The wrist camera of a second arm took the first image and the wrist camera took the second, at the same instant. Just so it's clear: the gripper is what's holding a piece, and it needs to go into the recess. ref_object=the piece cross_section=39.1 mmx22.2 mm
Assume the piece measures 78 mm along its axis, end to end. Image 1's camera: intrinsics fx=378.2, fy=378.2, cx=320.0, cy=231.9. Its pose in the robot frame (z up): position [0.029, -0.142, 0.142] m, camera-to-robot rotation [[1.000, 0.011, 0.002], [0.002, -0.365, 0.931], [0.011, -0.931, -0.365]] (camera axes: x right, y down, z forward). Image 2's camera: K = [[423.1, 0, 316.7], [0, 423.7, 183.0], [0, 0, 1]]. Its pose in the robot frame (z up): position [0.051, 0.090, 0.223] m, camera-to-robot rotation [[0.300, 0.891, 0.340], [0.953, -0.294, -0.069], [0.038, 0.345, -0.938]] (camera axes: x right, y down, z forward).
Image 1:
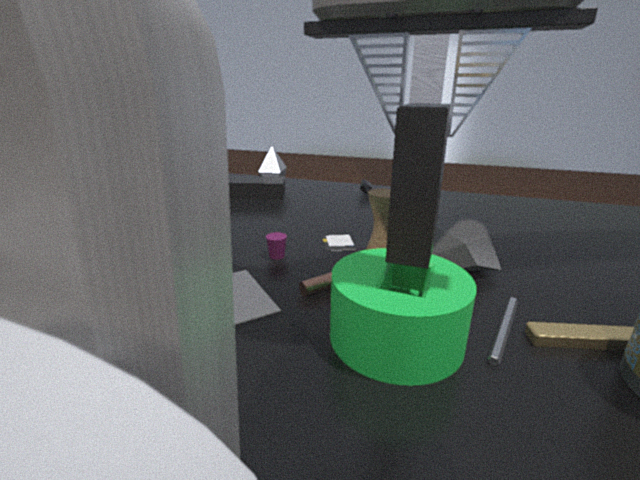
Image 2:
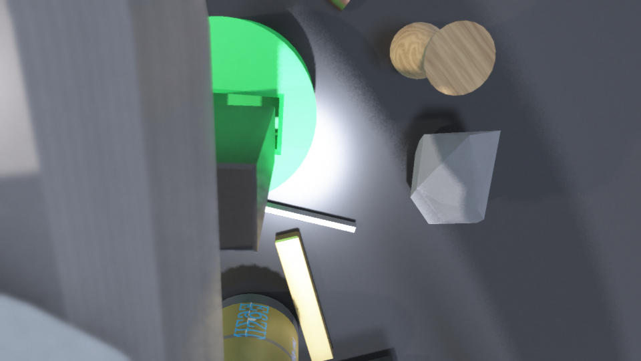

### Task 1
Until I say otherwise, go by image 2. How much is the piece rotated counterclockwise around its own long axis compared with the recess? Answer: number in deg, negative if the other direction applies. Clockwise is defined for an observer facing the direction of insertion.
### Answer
2
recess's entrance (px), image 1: (406, 274)
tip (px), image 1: (411, 252)
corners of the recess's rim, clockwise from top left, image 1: (394, 257), (431, 264), (422, 295), (378, 286)
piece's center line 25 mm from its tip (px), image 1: (415, 209)
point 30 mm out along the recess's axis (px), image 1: (411, 225)
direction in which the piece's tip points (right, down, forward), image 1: [-0.01, 0.93, 0.36]
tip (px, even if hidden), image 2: (226, 132)
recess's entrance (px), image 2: (231, 121)
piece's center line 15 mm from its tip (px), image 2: (219, 141)
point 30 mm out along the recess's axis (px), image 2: (219, 138)
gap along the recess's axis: 14.5 mm
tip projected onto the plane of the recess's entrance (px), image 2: (231, 124)
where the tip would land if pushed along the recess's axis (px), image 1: (408, 275)
